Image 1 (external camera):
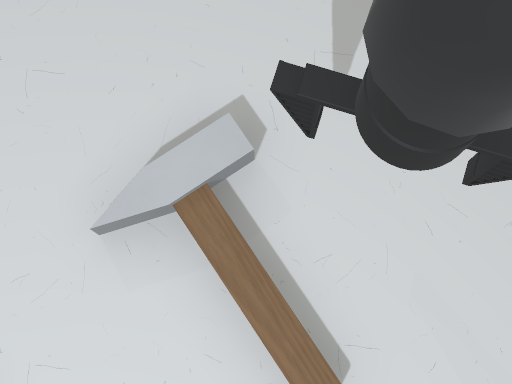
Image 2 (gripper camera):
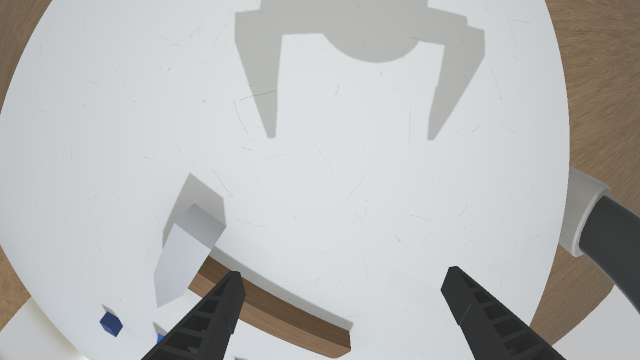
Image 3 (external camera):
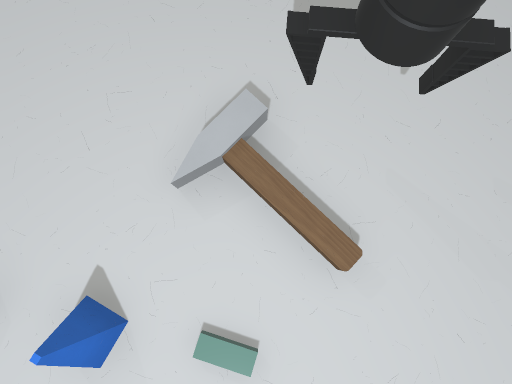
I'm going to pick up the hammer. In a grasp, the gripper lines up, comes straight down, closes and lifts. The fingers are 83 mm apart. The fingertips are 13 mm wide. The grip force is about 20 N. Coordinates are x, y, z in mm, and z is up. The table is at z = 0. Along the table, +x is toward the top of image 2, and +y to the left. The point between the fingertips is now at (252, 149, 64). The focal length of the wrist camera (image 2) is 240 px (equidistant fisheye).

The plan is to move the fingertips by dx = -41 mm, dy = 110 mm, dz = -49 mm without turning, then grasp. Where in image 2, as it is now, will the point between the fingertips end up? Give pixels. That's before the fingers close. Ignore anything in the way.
(184, 265)

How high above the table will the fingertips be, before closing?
15 mm

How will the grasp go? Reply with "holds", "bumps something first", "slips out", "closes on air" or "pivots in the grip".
holds

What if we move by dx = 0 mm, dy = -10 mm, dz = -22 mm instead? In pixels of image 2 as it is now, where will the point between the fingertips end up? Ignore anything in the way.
(364, 252)

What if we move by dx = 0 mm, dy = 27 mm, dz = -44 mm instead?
(290, 228)

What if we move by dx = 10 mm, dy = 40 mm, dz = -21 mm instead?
(254, 234)

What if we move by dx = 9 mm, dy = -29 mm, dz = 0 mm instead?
(422, 265)

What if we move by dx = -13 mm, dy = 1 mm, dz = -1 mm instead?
(342, 306)
